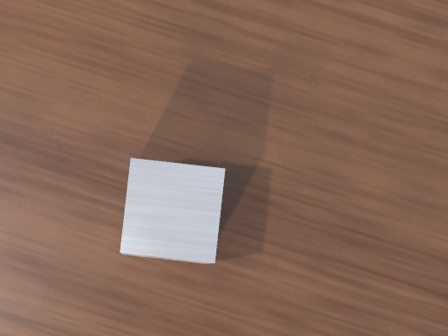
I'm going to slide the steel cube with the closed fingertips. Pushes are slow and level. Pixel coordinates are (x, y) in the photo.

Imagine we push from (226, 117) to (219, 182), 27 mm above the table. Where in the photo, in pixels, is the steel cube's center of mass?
(170, 214)

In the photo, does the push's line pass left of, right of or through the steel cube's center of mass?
Right of it

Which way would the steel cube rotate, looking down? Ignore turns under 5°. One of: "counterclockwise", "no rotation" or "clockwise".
clockwise
